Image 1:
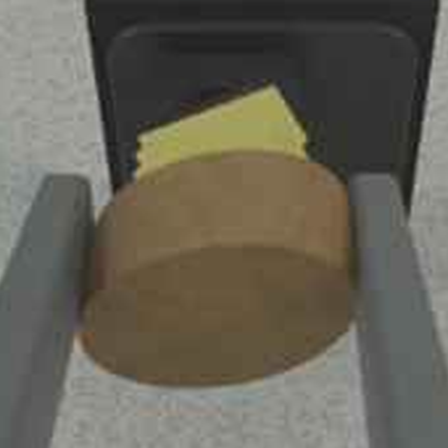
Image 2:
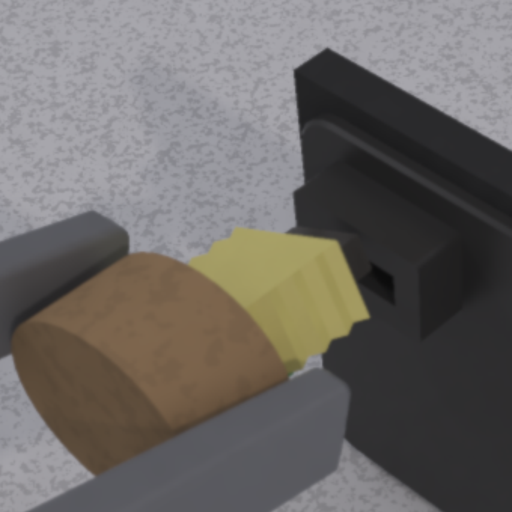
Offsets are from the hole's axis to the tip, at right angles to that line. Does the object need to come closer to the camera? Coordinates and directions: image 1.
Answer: No.
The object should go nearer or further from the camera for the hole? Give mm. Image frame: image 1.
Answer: Further, 6 mm.
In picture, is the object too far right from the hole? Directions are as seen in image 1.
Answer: No
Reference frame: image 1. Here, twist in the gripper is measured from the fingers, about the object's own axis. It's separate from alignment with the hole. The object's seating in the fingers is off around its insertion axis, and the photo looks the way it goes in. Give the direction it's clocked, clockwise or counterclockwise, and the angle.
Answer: counterclockwise, 26°
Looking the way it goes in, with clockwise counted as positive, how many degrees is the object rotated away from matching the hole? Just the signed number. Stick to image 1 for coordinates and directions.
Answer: -26
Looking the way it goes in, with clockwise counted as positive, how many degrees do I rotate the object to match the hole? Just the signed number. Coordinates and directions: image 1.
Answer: +26
